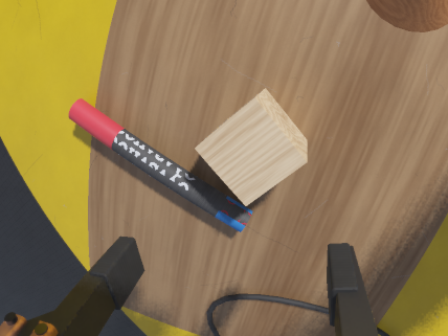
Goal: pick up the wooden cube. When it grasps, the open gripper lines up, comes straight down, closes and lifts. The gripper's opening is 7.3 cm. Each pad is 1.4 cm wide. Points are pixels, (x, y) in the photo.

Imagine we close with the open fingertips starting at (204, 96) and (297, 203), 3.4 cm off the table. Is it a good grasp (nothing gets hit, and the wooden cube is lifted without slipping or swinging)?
Yes.
